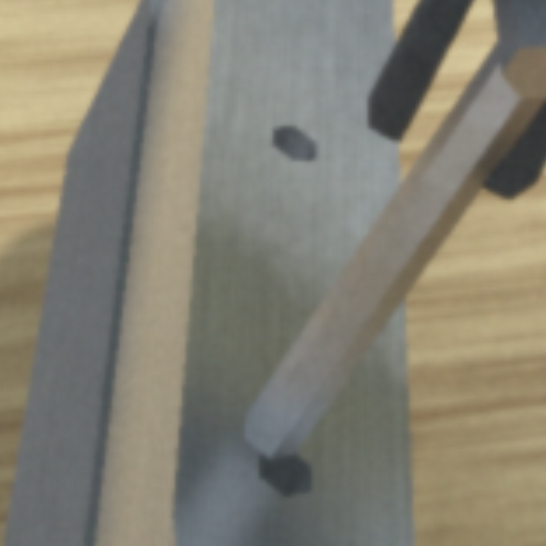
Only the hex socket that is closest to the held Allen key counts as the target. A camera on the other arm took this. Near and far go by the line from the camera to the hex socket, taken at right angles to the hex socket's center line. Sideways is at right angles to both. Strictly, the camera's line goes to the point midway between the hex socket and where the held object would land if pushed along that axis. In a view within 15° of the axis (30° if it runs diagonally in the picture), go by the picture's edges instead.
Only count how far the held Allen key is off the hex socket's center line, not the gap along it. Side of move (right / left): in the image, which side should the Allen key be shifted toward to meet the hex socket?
Right
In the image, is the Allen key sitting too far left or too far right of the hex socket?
Left
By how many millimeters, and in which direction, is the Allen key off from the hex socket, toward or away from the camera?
2 mm away from the camera
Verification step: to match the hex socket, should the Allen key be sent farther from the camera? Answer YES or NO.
NO
